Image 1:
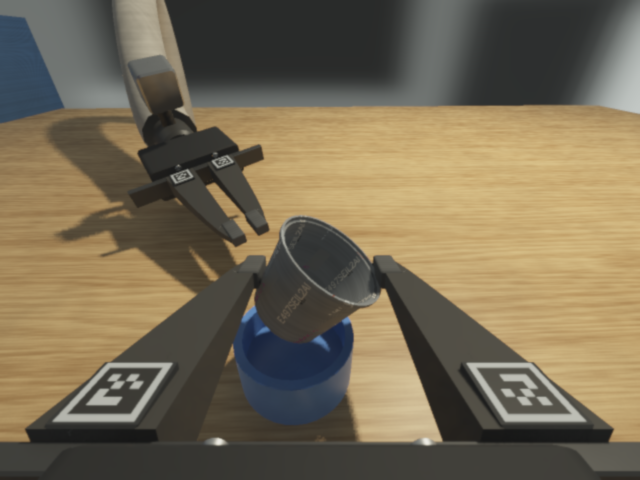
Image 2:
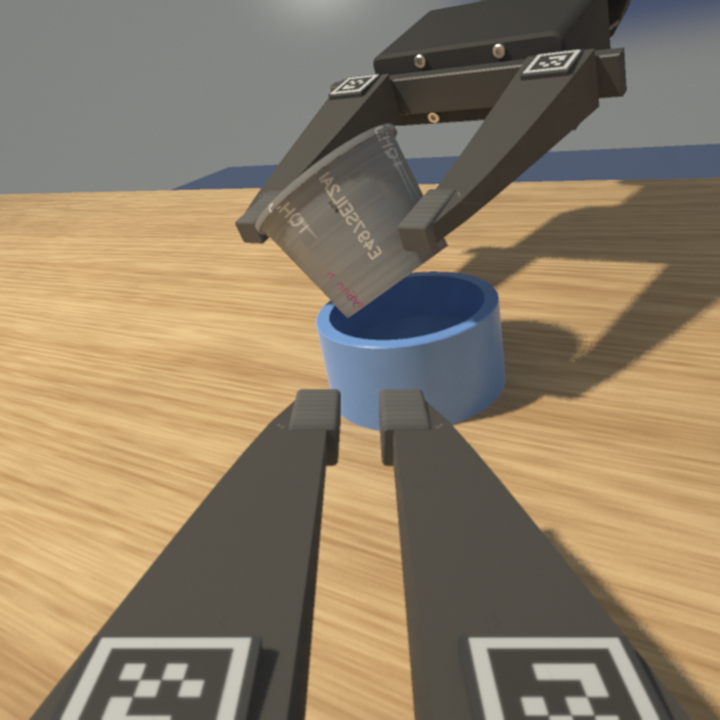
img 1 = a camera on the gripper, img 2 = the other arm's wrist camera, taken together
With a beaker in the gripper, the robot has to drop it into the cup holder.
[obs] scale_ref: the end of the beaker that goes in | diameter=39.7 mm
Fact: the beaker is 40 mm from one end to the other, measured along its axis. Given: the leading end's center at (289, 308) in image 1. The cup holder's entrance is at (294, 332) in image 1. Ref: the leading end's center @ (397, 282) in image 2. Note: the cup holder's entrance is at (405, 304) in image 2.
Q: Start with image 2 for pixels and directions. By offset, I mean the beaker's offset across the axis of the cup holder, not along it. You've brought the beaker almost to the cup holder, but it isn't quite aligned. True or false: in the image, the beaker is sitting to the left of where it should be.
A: True
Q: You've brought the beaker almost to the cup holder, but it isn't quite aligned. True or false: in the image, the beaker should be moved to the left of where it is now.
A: False
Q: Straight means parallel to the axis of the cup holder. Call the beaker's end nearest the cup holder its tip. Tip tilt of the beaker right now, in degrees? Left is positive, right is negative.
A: -27°
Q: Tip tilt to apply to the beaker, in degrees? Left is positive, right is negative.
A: +27°
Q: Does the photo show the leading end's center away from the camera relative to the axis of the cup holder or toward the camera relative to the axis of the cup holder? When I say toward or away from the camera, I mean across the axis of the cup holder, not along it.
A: toward
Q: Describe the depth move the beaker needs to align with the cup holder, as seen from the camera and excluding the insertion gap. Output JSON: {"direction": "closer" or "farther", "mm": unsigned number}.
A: {"direction": "farther", "mm": 6.5}
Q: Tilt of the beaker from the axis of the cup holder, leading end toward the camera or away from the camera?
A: toward
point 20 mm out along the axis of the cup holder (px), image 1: (292, 304)
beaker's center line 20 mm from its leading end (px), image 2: (361, 231)
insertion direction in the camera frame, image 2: [0.16, 0.88, 0.45]
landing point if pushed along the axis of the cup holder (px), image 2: (402, 313)
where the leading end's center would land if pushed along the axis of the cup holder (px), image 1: (290, 322)
